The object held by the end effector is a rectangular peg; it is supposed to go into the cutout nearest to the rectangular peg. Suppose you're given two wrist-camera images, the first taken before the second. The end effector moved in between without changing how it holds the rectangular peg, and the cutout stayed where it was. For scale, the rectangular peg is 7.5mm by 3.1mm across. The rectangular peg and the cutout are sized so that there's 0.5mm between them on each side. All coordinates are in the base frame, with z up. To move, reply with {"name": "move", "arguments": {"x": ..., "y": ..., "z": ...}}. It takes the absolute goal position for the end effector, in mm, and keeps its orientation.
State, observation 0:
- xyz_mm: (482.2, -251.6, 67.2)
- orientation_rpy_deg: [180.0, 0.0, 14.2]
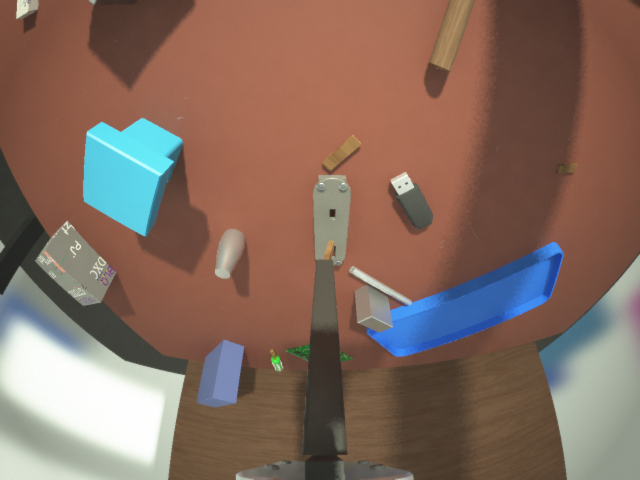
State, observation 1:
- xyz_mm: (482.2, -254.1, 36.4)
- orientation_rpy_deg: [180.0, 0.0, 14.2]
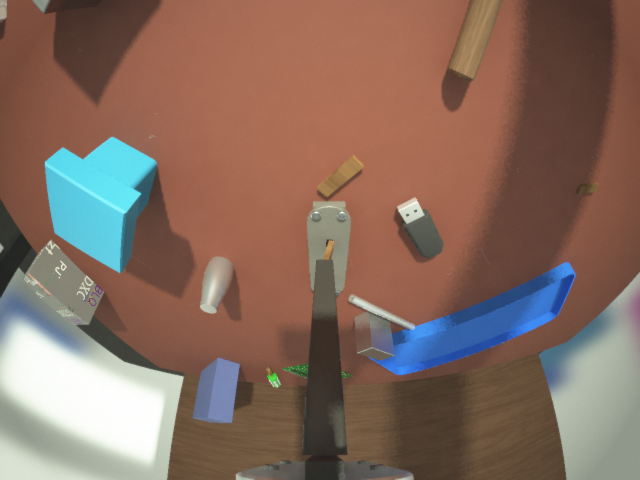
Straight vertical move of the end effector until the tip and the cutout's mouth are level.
{"name": "move", "arguments": {"x": 482.2, "y": -254.1, "z": 36.0}}
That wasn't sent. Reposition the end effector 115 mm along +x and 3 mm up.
{"name": "move", "arguments": {"x": 597.2, "y": -254.1, "z": 39.4}}
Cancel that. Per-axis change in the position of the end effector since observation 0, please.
(0.0, -2.5, -30.8)
